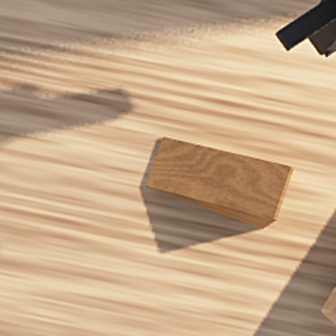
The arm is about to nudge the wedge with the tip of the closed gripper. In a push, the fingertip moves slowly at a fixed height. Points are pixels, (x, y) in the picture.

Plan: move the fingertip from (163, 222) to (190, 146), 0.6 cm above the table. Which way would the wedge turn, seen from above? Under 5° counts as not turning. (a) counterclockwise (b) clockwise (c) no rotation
b
